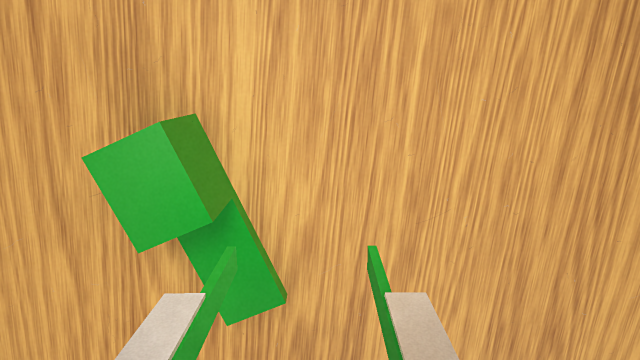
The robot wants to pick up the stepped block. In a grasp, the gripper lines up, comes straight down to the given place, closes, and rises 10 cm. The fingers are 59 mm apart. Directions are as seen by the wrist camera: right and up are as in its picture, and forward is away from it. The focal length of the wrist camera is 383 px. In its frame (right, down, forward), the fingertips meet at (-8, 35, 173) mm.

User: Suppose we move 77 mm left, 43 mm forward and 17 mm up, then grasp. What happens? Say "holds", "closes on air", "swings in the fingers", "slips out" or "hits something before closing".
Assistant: holds

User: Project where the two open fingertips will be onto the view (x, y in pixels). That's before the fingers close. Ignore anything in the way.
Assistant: (117, 212) and (221, 212)

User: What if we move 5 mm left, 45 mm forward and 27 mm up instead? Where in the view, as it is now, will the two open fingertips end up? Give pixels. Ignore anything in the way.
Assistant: (245, 194) and (348, 193)

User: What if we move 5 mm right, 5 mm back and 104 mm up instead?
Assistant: (245, 23) and (378, 22)

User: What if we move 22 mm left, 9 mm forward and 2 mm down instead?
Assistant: (193, 259) and (317, 258)

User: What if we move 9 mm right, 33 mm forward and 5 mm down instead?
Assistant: (266, 254) and (375, 253)

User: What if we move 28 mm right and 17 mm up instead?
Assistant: (298, 220) and (429, 219)

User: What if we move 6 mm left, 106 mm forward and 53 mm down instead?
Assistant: (260, 301) and (340, 301)

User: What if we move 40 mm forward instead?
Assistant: (252, 243) and (358, 242)

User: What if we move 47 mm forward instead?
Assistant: (254, 241) and (357, 240)
